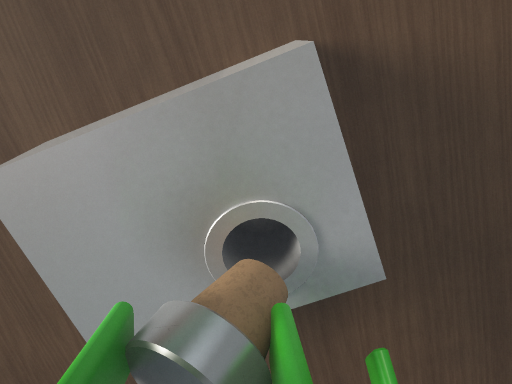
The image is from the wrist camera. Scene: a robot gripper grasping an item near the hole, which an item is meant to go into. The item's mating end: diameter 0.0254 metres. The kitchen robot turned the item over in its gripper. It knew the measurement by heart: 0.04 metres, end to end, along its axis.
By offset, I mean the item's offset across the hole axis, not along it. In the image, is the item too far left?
Yes
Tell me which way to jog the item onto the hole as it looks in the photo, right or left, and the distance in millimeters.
Right, 0.8 millimeters
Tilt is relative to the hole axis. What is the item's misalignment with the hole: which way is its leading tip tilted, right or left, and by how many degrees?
Right, 30.6 degrees
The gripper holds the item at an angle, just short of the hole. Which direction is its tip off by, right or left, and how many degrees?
Right, 30.6 degrees
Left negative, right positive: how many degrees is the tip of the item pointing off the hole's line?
30.6°
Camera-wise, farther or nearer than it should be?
Farther
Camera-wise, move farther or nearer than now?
Nearer
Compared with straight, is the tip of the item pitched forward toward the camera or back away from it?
The tip is pitched forward toward the camera.
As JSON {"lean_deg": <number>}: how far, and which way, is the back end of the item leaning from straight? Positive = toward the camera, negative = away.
{"lean_deg": -13.3}
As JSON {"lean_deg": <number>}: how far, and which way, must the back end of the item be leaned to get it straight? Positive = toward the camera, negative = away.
{"lean_deg": 13.3}
